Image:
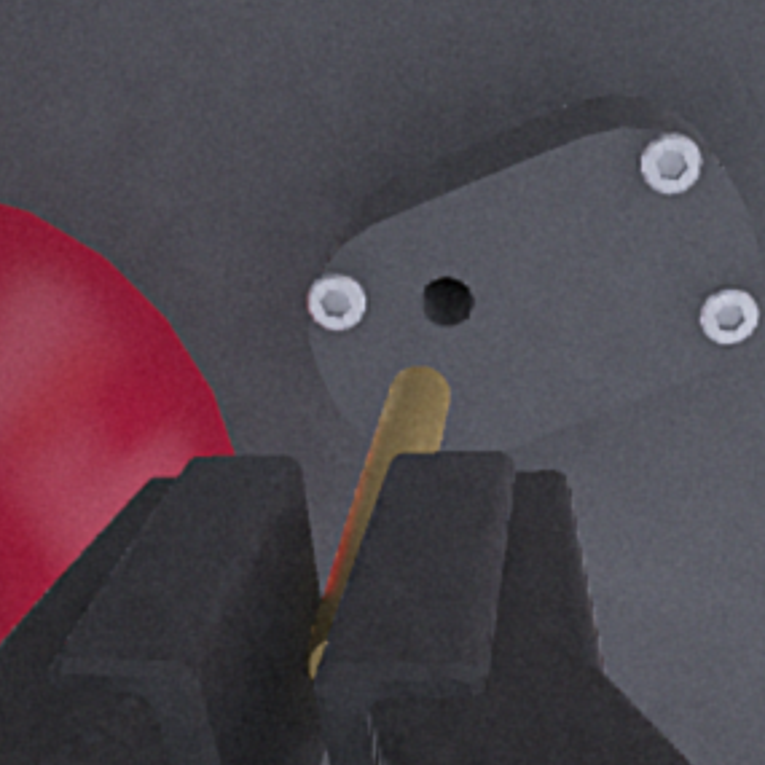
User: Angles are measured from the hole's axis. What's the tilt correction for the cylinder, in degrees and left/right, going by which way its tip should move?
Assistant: 2° left
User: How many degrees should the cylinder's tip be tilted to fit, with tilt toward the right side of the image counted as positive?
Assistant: -2°
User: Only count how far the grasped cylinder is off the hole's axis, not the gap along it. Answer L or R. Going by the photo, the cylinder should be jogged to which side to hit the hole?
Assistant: R
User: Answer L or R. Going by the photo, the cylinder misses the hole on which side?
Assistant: L
